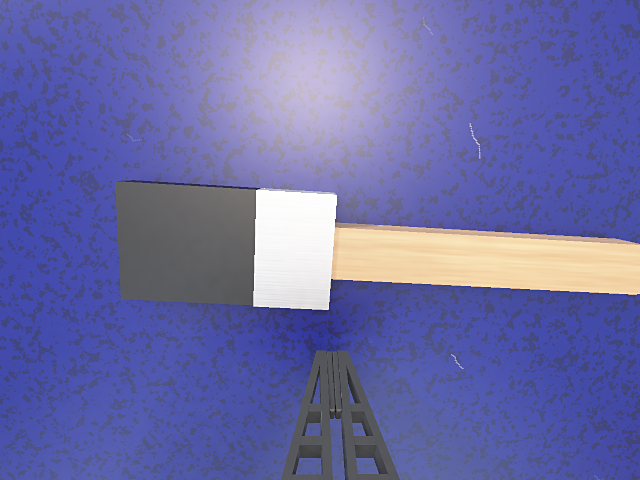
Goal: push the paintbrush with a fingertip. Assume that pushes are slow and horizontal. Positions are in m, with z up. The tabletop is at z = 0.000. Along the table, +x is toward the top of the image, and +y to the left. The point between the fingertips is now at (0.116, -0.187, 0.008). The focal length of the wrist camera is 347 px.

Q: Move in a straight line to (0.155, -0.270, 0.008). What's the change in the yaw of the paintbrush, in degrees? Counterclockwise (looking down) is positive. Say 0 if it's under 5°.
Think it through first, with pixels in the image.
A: The push goes from (331, 355) to (562, 252).
In the image, it goes mostly right.
The center of mass is at (346, 250).
The push's line passes below the center of mass.
Pushing right, below the center of mass, turns it counterclockwise.
Answer: 7

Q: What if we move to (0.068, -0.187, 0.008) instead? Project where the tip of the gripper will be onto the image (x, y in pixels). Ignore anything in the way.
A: (330, 465)

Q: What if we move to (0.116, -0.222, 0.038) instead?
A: (459, 406)
